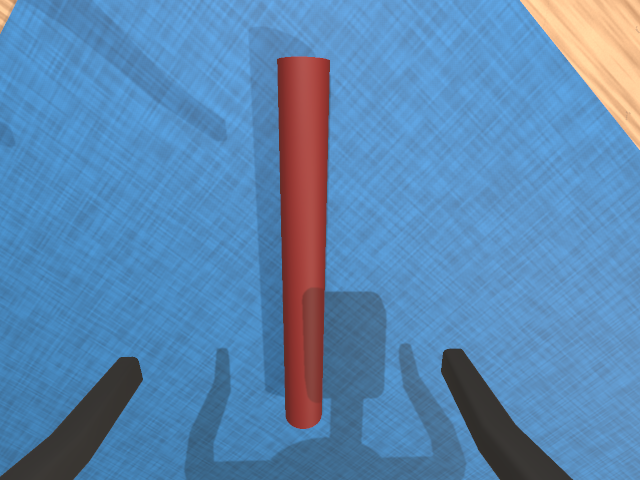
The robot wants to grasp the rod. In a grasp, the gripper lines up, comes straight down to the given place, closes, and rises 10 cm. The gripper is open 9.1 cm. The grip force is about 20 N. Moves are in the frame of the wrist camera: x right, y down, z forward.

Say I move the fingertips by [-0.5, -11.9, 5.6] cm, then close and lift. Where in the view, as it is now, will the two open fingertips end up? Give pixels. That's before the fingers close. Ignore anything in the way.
[191, 67] and [389, 61]

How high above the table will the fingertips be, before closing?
0.8 cm

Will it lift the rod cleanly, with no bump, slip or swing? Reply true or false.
true
